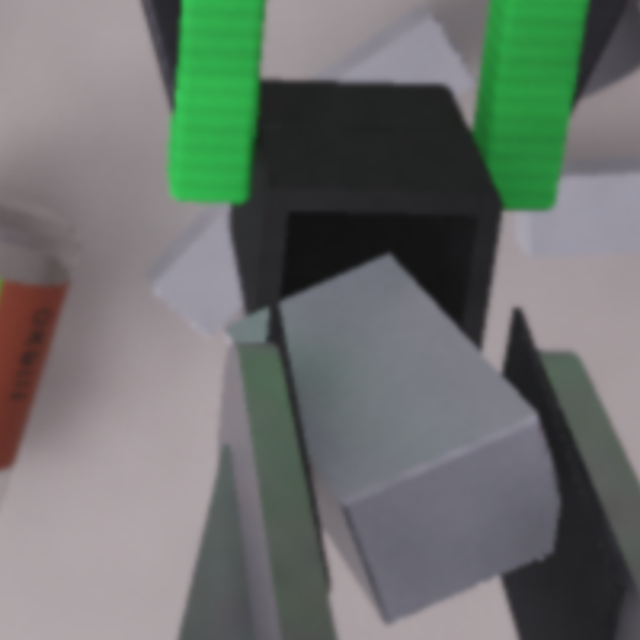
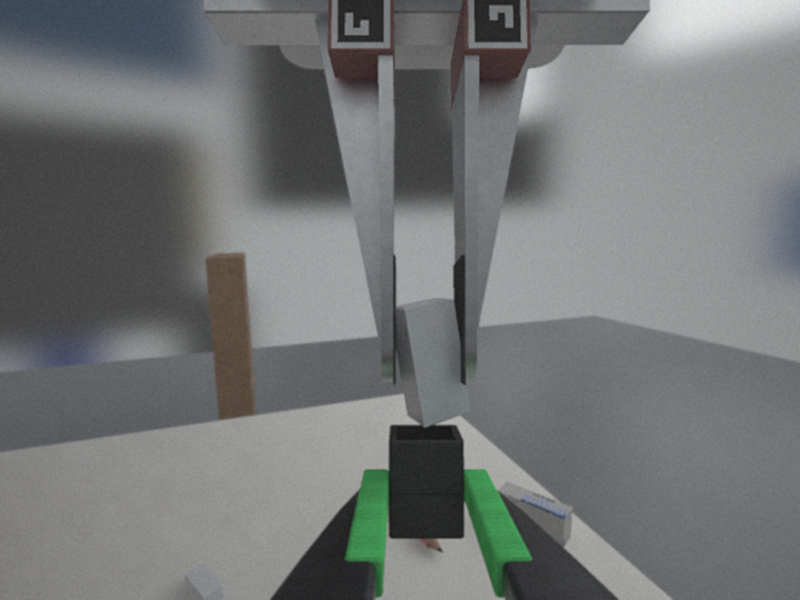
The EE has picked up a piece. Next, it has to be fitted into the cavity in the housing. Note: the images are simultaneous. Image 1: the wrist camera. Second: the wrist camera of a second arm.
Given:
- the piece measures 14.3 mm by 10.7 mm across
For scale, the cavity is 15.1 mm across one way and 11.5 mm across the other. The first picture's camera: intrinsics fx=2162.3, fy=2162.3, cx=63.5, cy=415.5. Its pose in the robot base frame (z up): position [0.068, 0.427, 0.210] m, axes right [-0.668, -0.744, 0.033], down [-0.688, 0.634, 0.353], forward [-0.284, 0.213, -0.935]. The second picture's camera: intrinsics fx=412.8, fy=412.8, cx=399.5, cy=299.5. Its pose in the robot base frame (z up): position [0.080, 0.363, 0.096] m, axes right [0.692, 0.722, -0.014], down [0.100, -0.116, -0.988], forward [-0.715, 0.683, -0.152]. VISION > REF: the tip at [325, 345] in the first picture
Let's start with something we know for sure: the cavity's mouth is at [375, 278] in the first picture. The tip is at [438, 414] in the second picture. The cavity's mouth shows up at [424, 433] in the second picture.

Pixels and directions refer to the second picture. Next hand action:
Swing the piece's tail end 9° right and 7° farther from the camera, pivoting on its tip. Turn it 23° clockwise, as seen from its tail end. Move the piece 3.8 mm left and 4.6 mm closer to the camera. Then guide it straight in.

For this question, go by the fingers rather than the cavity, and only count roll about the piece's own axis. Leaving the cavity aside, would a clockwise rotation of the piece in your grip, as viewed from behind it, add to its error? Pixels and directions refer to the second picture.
No

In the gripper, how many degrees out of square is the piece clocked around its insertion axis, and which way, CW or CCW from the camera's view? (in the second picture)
23° CCW

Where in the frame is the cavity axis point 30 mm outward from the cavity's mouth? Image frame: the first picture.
[436, 472]

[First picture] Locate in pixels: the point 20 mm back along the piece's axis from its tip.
[405, 450]

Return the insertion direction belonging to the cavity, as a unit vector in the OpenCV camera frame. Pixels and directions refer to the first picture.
[-0.01, -0.50, 0.87]

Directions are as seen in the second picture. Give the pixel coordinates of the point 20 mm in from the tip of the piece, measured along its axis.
[427, 344]

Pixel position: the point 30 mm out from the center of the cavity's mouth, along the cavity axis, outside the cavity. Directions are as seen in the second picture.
[424, 320]

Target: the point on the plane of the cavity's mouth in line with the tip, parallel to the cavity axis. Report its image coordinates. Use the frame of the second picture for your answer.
[438, 428]

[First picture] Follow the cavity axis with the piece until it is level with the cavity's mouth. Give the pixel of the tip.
[319, 324]

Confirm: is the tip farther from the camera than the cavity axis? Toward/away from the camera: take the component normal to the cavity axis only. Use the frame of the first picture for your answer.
Yes
